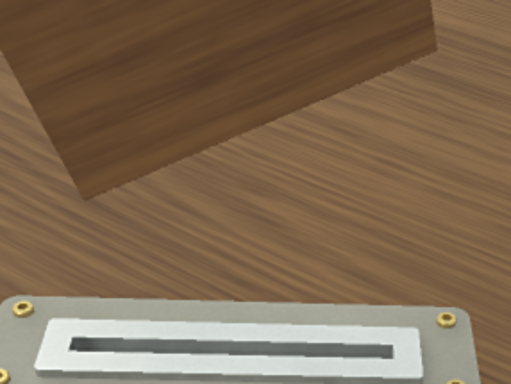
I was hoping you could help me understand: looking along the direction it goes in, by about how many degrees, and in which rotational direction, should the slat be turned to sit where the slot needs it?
21° clockwise

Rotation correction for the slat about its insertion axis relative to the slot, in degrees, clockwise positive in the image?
+21

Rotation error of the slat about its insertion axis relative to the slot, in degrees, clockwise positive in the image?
-21

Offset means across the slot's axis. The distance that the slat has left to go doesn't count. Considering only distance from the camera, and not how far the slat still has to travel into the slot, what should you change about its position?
Move it closer to the camera

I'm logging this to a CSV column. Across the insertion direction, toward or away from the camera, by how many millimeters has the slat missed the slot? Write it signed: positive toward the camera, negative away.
-1.6

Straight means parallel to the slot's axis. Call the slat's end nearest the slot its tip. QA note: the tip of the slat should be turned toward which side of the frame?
Left

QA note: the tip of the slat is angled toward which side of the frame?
Right

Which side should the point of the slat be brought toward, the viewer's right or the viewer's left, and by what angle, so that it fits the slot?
The viewer's left, 15°

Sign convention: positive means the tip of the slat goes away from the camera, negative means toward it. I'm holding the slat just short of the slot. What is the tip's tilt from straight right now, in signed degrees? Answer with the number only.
7

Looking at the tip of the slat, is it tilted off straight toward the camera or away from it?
Away

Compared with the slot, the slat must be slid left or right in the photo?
Left

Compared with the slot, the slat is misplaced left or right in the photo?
Right
